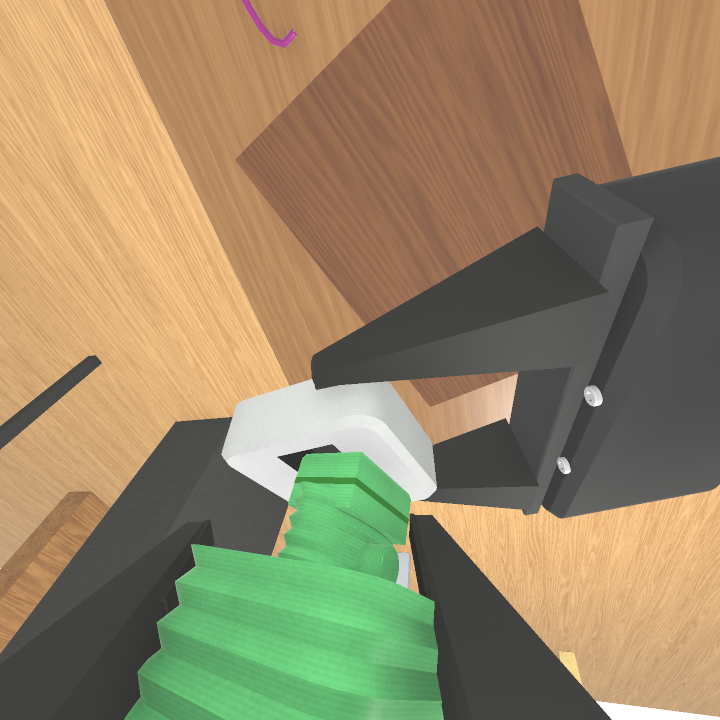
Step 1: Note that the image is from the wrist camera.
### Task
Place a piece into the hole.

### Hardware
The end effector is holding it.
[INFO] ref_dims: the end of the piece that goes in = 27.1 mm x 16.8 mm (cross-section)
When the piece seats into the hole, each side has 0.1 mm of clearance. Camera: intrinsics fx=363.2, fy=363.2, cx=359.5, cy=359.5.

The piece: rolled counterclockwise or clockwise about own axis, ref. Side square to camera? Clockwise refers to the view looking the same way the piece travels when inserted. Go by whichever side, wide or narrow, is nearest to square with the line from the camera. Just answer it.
Counterclockwise

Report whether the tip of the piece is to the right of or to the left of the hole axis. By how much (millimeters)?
Right, 8.0 mm

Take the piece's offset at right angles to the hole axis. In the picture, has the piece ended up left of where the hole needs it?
No

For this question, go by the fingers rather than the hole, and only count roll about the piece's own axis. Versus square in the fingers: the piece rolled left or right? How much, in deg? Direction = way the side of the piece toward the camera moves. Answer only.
Left, 29°

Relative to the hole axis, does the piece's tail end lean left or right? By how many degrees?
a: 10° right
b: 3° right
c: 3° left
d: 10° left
d

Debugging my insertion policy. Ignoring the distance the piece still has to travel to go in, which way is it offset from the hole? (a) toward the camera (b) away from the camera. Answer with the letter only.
a

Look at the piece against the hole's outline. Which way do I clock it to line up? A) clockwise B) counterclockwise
A

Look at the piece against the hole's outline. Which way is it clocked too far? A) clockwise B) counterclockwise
B

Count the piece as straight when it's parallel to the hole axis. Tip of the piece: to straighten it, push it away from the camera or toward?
Away

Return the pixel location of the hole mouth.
[330, 472]

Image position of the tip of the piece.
[360, 474]

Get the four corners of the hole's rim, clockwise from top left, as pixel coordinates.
[276, 456], [332, 444], [378, 486], [329, 494]

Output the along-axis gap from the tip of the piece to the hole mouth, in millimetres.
4.0 mm

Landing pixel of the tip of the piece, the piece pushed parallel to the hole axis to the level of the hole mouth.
[360, 460]
